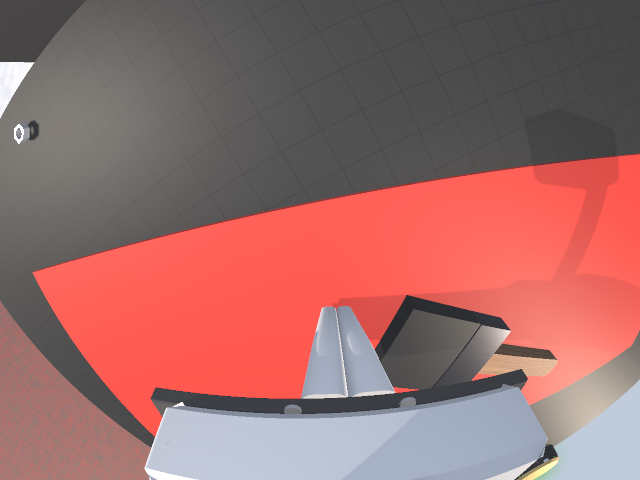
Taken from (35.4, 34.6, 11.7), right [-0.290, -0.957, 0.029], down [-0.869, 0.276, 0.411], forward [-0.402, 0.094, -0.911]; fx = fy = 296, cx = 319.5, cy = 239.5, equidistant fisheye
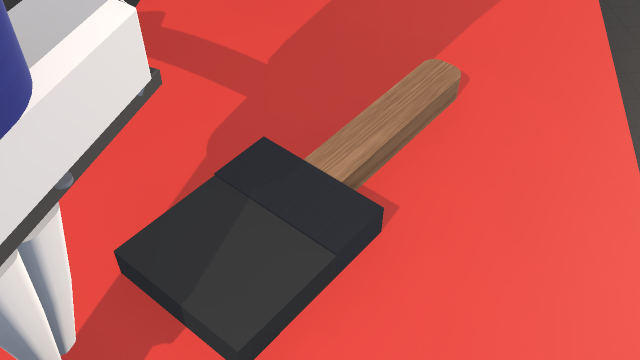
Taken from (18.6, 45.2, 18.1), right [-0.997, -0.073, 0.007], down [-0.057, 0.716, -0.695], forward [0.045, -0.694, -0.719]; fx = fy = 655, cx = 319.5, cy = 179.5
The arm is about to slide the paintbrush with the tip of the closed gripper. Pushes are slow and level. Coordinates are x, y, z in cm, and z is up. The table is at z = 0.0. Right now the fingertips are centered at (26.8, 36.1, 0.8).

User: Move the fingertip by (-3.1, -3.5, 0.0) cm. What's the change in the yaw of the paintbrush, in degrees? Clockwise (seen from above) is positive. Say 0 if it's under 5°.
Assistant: 0

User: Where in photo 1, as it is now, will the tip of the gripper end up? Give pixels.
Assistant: (414, 336)

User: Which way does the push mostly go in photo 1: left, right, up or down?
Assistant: right

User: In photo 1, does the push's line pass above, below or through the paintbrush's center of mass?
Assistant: Through it
